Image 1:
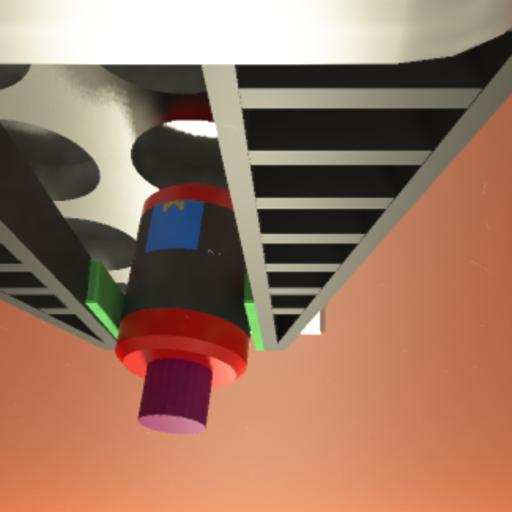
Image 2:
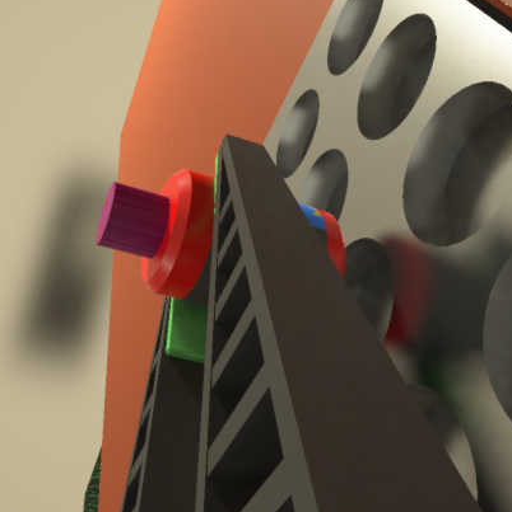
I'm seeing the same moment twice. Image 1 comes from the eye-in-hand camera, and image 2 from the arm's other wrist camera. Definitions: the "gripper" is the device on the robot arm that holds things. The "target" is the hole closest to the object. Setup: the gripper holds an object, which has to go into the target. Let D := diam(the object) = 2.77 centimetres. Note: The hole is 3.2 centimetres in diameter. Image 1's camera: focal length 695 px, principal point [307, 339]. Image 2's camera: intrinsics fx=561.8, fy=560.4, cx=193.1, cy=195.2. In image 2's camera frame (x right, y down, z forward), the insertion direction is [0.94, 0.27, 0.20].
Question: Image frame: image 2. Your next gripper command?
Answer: Tilt the object's tail end 4.0 degrees away from the camera, pivoting on its leading end. Shift the object 6 mm down in the image and 6 mm towards the camera. Then push it straight in.
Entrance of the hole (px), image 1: [203, 165]
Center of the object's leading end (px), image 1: [204, 213]
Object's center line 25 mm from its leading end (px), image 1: [189, 309]
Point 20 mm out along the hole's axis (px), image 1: [195, 244]
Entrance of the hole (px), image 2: [350, 306]
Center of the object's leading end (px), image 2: [316, 270]
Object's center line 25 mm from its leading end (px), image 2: [218, 243]
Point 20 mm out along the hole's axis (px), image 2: [269, 284]
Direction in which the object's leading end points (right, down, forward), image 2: [0.93, 0.27, 0.26]
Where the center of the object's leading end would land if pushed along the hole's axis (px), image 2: [343, 277]
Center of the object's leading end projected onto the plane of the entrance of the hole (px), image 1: [206, 186]
